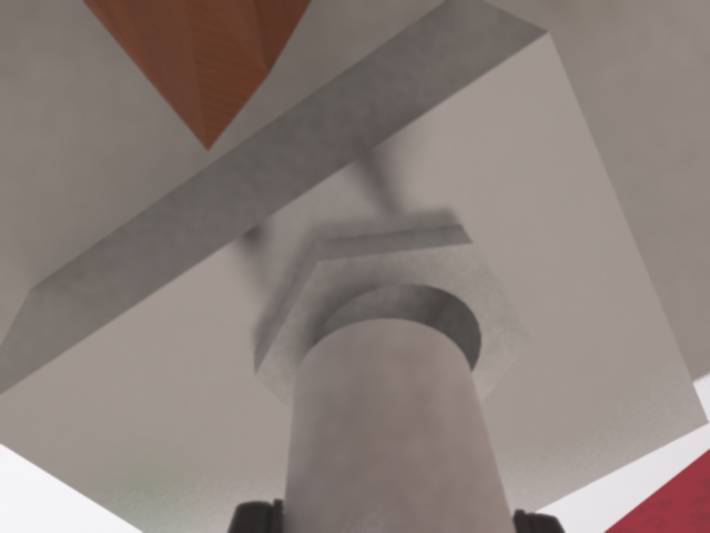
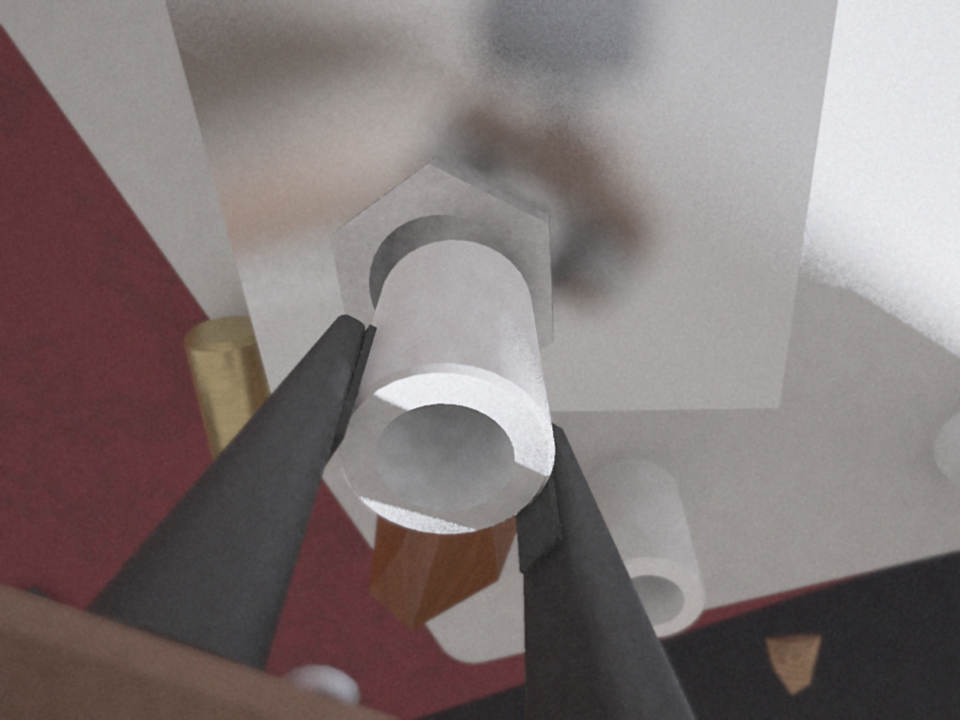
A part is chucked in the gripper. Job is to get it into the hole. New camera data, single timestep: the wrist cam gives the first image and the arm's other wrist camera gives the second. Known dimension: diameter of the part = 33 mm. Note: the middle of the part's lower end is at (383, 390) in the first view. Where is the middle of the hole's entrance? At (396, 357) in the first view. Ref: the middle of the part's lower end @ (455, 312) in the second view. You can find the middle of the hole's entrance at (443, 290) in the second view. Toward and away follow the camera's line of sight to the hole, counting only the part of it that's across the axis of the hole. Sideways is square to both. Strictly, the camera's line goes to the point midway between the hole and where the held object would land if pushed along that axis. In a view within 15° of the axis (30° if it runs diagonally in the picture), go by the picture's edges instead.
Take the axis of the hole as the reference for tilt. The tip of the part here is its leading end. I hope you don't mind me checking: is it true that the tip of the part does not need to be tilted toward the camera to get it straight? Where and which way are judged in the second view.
Yes
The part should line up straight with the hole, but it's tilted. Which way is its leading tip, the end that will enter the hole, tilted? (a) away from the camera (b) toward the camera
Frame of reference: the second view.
b
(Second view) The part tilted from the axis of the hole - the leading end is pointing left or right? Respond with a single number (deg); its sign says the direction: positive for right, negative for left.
-8
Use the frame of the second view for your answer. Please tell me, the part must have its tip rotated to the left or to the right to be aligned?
To the right.
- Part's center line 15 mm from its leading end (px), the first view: (389, 453)
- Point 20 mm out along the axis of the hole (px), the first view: (422, 433)
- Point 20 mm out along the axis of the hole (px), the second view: (427, 326)
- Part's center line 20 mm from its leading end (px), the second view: (452, 360)
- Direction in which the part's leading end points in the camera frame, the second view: [0.00, -0.52, 0.85]
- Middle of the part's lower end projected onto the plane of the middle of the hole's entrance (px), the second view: (461, 298)
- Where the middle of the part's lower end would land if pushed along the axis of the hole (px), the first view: (375, 360)
